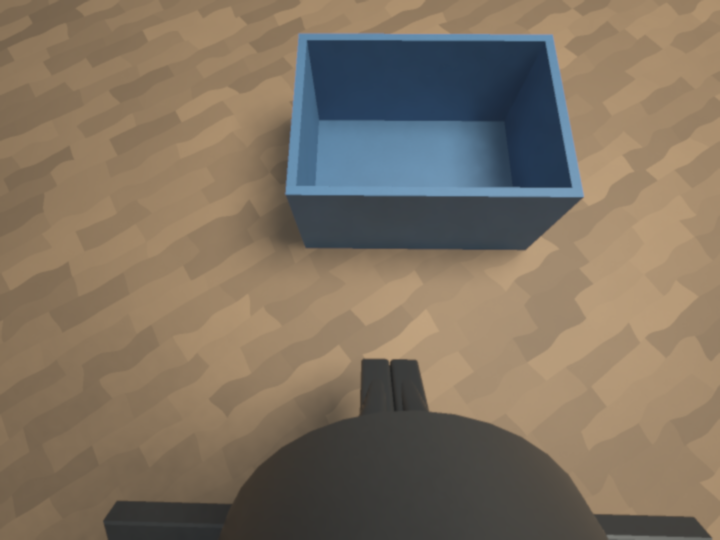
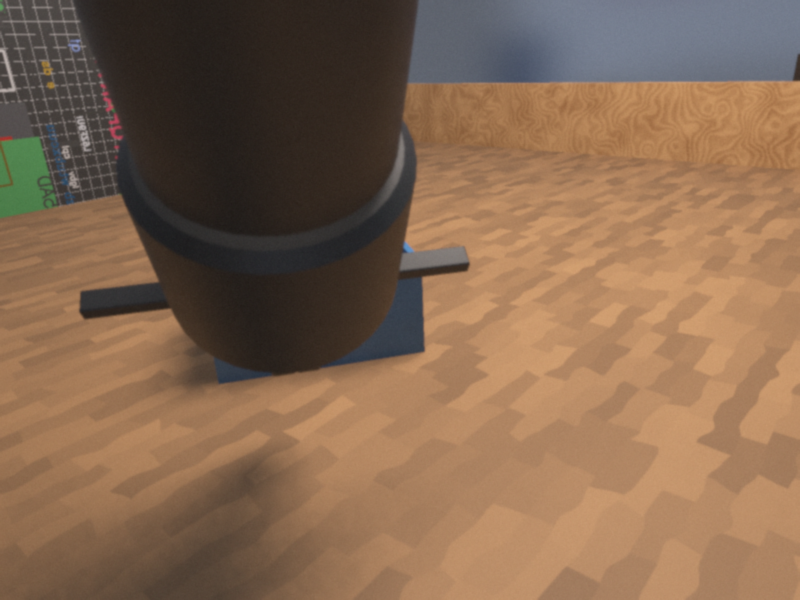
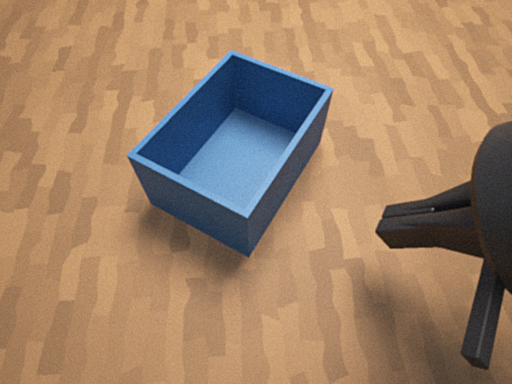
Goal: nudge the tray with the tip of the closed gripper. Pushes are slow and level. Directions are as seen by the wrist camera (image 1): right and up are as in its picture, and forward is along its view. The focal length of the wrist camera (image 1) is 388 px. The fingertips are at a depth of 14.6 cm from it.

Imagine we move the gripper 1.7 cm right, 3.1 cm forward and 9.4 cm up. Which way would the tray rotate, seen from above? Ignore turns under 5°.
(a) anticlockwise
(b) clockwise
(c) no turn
c

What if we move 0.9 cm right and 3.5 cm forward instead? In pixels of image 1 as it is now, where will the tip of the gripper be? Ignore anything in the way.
(403, 356)
